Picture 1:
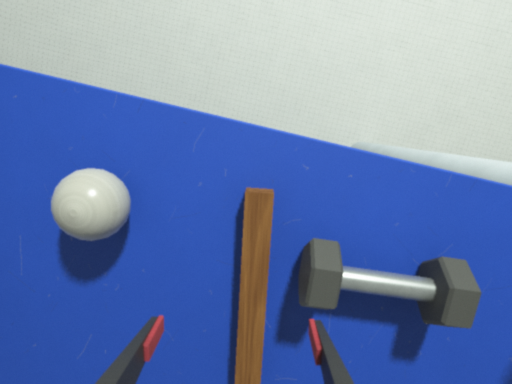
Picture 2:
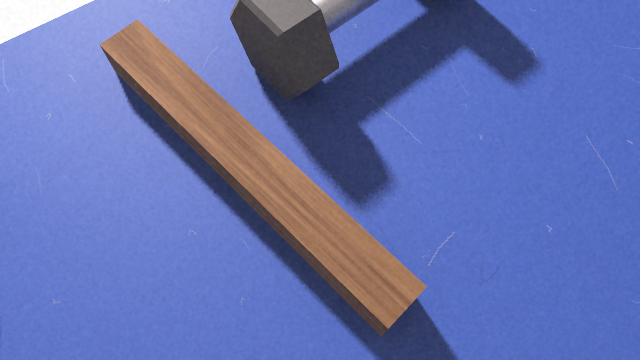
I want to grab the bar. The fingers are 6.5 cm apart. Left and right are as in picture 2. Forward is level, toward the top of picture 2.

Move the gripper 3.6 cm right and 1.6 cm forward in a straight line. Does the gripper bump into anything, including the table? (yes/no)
no
